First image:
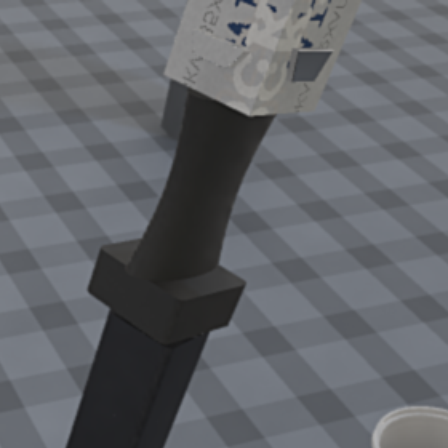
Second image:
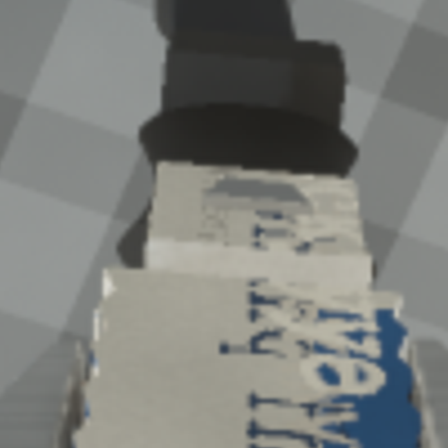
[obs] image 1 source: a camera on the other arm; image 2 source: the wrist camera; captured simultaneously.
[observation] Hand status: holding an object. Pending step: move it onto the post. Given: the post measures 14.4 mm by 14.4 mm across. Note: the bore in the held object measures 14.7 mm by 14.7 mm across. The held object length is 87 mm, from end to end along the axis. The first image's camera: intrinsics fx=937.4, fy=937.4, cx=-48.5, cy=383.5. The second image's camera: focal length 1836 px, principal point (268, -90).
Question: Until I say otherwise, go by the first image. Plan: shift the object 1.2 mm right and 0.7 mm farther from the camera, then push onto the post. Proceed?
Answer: Not yet. Tilt the object's tail end 3° closer to the camera, pivoting on its leading end. Twist it 6° counterclockwise, as seen from its tail end. Then make that move, and slide it straight on.
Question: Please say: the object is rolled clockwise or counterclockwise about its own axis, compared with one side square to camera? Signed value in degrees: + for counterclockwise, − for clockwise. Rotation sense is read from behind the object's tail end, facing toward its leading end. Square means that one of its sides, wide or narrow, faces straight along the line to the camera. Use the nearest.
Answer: -32
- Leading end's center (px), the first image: (157, 308)
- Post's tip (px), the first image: (160, 318)
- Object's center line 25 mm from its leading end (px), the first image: (207, 176)
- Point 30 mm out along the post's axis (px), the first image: (217, 161)
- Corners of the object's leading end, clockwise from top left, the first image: (83, 290), (152, 274), (231, 326), (162, 347)
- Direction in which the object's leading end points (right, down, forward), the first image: [-0.20, 0.81, 0.55]
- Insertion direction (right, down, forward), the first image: [-0.17, 0.80, 0.58]
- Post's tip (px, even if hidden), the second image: (237, 105)
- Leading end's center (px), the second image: (248, 117)
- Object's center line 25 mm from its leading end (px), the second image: (247, 202)
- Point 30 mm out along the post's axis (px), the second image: (249, 205)
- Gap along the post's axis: 2.1 mm
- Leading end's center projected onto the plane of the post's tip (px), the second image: (247, 111)
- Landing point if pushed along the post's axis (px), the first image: (153, 318)
